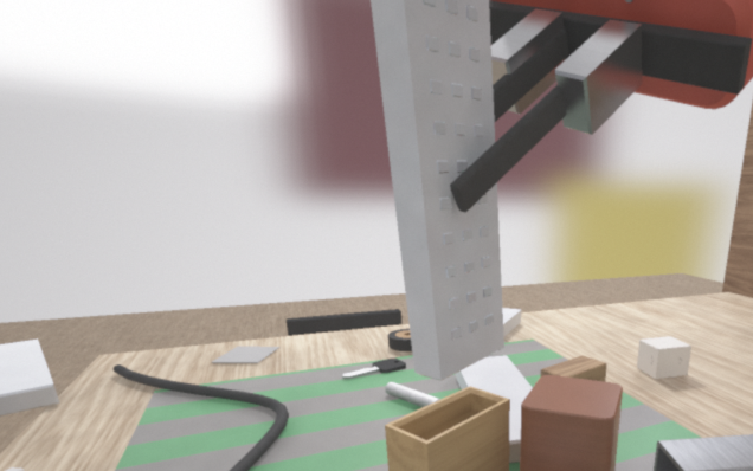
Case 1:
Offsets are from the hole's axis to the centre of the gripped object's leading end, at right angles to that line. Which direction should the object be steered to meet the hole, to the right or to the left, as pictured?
It should be steered to the left.
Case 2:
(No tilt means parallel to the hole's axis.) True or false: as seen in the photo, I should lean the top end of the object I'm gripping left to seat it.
False
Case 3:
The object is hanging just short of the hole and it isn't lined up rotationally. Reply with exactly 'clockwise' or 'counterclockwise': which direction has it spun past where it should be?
counterclockwise
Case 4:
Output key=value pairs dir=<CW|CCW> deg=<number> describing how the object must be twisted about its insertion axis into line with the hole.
dir=CW deg=2.1
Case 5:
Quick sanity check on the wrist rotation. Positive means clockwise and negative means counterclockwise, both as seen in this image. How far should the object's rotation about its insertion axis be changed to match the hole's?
2.1°
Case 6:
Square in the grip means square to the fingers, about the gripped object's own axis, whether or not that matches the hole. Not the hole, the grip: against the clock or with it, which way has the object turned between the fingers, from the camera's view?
against
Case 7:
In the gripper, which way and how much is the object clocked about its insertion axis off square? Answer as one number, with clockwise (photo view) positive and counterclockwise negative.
-5.3°
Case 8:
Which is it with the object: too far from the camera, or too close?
Too far from the camera, 2 mm.
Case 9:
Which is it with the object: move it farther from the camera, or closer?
Move it closer to the camera, 2 mm.
